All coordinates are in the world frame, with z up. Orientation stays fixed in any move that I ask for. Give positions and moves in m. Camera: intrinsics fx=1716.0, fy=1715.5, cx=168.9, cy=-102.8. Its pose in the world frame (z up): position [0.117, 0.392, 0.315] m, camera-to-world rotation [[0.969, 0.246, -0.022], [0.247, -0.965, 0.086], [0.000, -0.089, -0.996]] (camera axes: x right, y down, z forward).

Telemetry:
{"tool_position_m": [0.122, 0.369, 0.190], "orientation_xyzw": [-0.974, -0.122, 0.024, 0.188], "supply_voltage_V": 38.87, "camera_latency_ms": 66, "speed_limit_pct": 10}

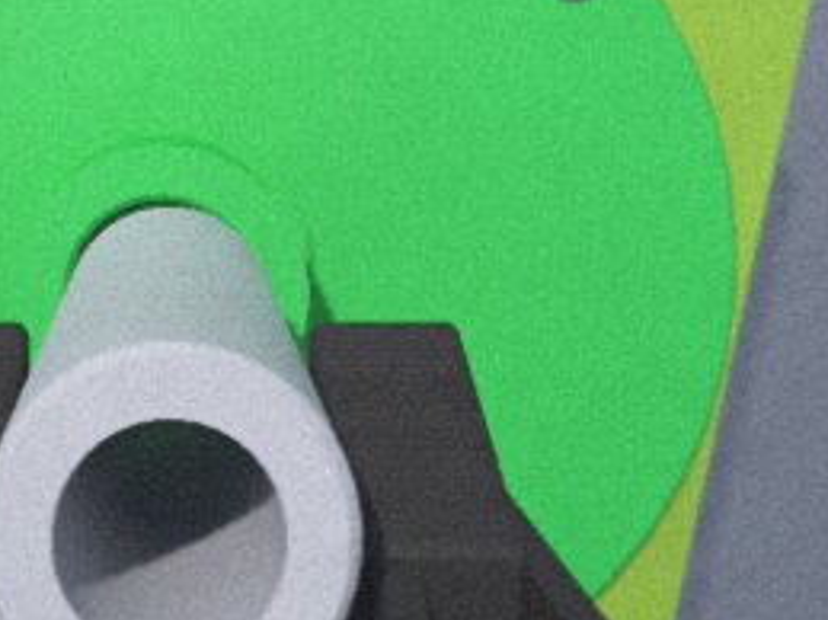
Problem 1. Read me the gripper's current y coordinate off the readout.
0.369
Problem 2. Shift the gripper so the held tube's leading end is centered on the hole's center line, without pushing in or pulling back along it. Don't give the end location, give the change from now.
[-0.001, -0.002, 0.000]
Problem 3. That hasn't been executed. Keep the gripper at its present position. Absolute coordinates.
[0.122, 0.369, 0.190]
